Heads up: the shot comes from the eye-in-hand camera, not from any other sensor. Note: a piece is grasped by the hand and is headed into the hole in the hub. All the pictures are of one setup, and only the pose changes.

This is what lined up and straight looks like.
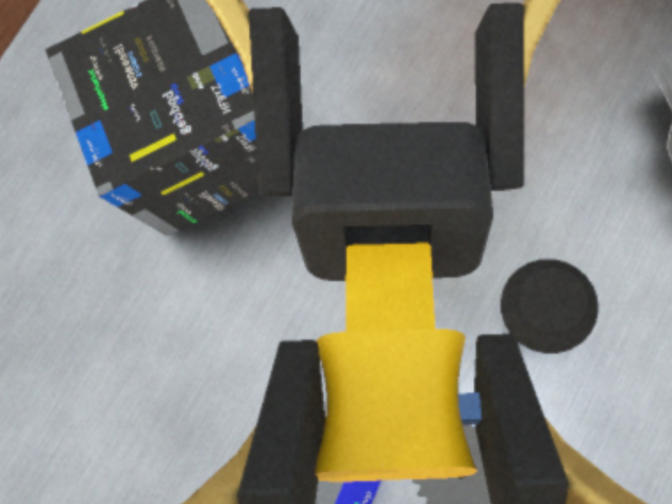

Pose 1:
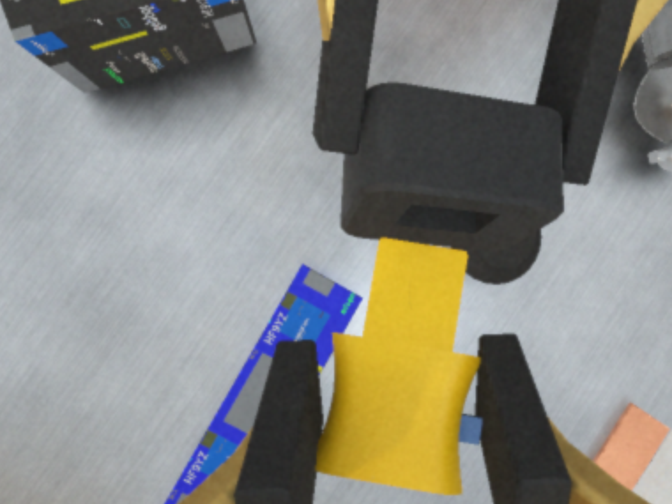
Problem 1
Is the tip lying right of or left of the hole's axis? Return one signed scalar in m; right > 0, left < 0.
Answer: -0.0043
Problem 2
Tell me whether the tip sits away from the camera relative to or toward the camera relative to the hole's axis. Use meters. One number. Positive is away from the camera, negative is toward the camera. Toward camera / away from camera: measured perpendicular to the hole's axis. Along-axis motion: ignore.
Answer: -0.0014
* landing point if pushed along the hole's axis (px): x=423, y=217

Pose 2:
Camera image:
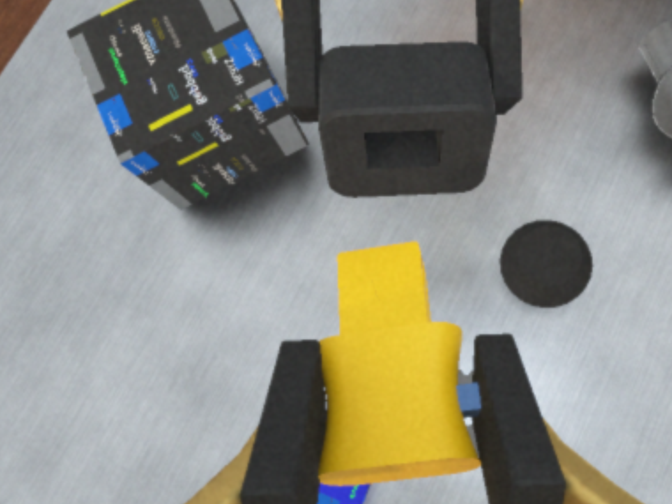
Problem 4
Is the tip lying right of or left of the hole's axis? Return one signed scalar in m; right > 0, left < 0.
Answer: -0.0059
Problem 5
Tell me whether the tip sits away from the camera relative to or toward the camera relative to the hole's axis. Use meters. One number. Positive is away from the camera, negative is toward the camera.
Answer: -0.0021
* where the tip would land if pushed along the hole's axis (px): x=377, y=145

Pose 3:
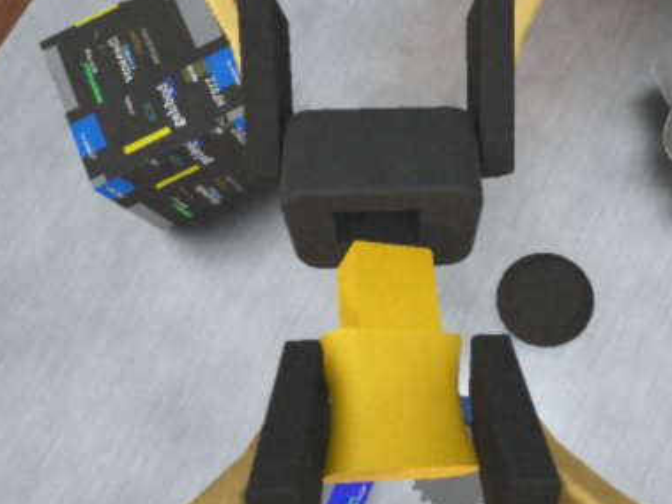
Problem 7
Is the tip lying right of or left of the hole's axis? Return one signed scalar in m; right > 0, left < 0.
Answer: 0.0009
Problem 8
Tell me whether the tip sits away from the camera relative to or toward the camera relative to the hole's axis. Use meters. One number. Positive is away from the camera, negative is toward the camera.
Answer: 0.0017
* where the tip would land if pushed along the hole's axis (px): x=382, y=232

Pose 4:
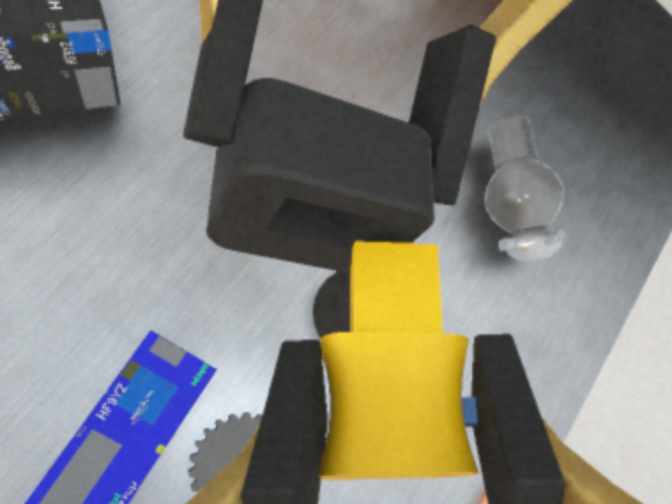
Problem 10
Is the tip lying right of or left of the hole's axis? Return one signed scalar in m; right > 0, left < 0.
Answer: 0.0142
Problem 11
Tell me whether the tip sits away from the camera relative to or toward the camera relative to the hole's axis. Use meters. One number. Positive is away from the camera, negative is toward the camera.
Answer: 0.0053
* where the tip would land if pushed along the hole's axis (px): x=392, y=238

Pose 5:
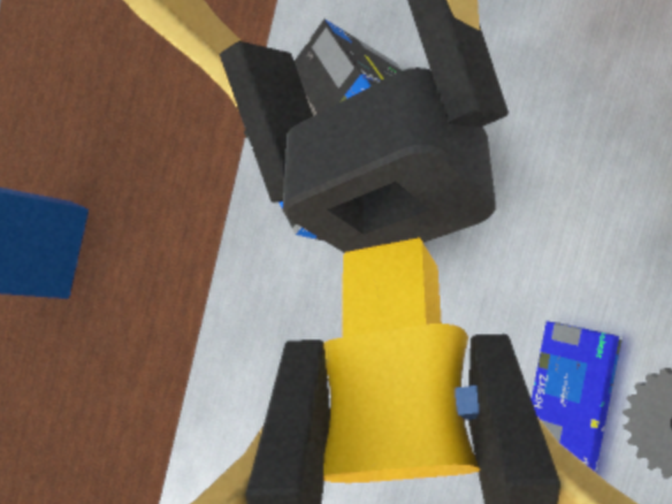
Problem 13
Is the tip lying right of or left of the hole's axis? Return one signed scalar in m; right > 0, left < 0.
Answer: 0.0024
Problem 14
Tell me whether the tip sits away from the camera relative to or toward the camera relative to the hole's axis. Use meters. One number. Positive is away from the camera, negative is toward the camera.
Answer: -0.0002
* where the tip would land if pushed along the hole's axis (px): x=389, y=209

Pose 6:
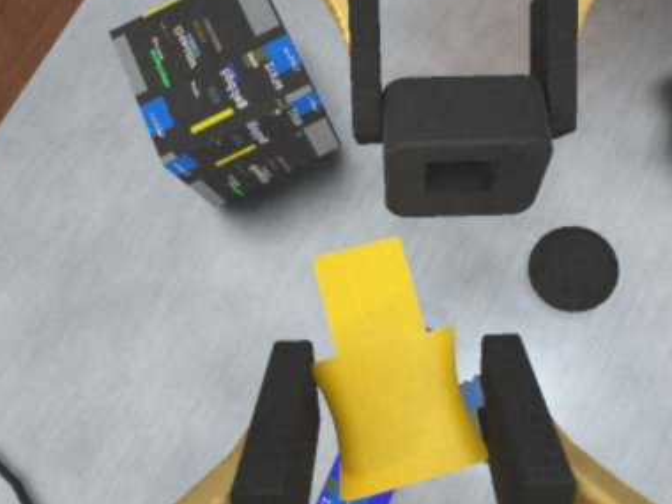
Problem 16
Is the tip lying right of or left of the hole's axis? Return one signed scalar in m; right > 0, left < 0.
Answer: -0.0228
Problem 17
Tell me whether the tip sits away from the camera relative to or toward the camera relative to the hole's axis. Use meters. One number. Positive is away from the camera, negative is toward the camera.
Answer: -0.0203
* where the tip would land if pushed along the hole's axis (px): x=356, y=126

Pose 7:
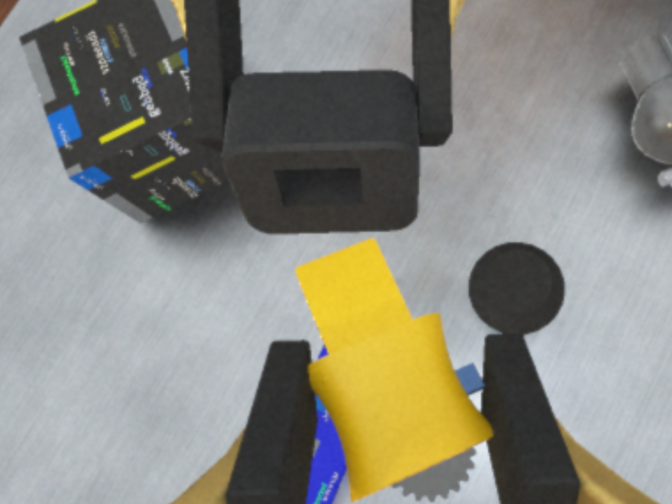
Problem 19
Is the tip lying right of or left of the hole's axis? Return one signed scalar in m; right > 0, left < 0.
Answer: 0.0035
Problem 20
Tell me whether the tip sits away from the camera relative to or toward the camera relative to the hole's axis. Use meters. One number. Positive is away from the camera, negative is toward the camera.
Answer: 0.0003
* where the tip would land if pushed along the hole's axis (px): x=337, y=189
